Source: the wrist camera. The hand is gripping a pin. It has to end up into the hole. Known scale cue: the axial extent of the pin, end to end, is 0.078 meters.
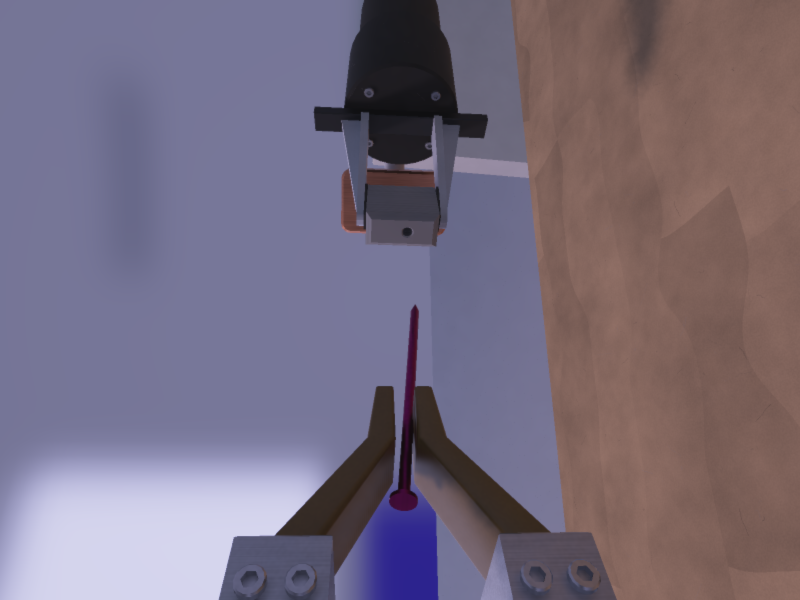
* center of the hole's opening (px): (407, 232)
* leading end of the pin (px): (415, 304)
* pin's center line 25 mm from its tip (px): (412, 349)
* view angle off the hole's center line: 29°
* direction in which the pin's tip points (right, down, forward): [0.06, -0.54, 0.84]
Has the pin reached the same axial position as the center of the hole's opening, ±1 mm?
no
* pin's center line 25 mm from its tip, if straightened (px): (418, 353)
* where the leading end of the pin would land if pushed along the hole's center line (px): (410, 233)
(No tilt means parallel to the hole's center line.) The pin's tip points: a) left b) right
b
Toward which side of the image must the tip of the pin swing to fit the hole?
Left
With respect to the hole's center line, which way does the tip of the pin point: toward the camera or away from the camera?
away
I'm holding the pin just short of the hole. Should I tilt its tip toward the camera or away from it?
Toward the camera.
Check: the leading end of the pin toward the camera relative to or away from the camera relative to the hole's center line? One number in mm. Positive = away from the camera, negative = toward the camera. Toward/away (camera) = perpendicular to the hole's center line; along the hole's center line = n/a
0.6
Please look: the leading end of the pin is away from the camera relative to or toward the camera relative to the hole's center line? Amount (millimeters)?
0.6 mm away
